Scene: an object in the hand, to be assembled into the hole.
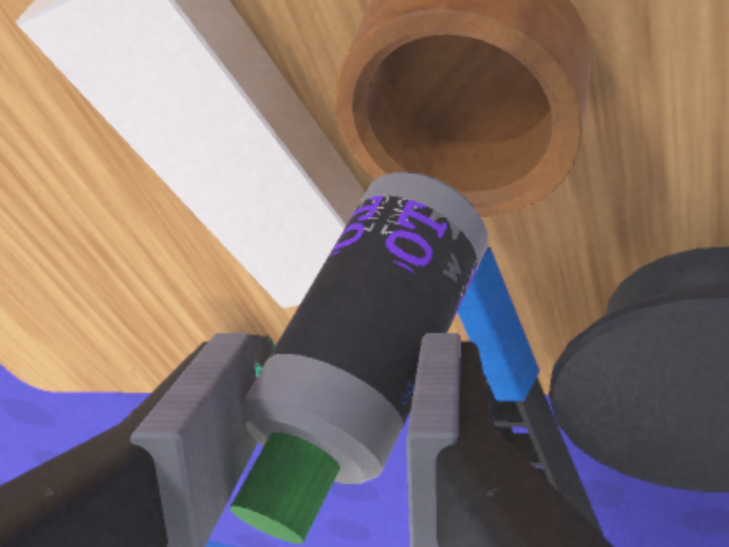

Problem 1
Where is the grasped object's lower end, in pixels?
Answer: (431, 213)

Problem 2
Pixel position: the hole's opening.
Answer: (456, 127)

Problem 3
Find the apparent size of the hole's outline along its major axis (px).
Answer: 191 px

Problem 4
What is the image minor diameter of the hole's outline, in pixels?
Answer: 151 px

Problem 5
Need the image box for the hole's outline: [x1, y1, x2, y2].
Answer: [364, 42, 551, 198]

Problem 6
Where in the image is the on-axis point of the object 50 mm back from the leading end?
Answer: (302, 457)

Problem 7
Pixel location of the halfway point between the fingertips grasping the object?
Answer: (340, 385)

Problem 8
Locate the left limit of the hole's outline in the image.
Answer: (364, 99)

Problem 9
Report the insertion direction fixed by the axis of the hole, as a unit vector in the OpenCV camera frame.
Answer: [0.17, -0.79, 0.58]

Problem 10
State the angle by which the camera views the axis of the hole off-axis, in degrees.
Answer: 40°

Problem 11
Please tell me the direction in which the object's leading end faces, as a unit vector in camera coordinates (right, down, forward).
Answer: [0.36, -0.81, 0.47]

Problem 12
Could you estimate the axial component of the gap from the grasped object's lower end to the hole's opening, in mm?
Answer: 8.9 mm

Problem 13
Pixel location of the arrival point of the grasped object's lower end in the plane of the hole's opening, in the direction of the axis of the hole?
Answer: (440, 179)

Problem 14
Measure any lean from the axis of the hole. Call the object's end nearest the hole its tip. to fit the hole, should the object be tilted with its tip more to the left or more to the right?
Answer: left

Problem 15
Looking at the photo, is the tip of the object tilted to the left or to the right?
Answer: To the right.

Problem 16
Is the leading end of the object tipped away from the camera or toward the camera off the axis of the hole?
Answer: toward

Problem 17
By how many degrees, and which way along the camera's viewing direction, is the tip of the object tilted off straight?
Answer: 9° toward the camera

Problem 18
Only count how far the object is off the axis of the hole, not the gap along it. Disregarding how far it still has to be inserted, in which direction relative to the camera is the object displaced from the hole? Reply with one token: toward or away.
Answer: away

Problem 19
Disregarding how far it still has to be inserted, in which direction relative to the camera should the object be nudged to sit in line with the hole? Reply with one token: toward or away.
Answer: toward
